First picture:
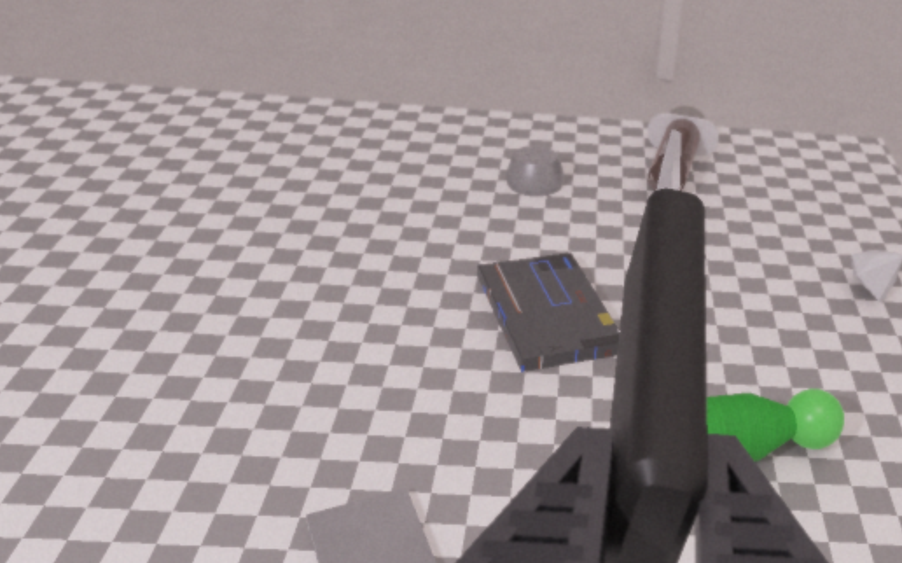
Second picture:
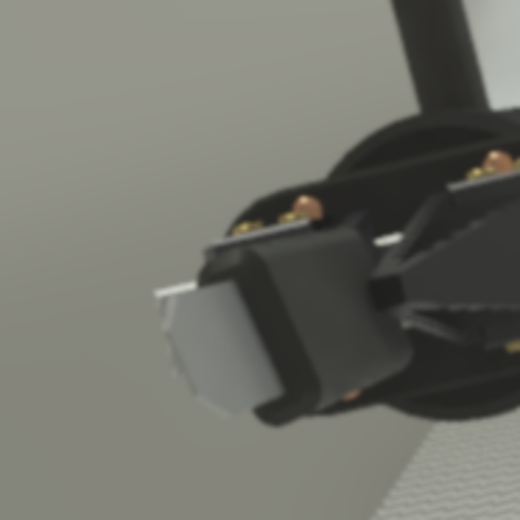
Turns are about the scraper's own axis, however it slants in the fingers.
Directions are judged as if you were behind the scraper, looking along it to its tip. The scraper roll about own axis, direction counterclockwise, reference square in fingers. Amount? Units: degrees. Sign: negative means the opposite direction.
-11.7

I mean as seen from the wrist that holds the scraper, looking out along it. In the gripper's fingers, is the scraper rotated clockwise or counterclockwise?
Clockwise

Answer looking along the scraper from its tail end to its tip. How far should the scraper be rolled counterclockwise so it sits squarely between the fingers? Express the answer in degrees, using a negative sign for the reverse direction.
11.7
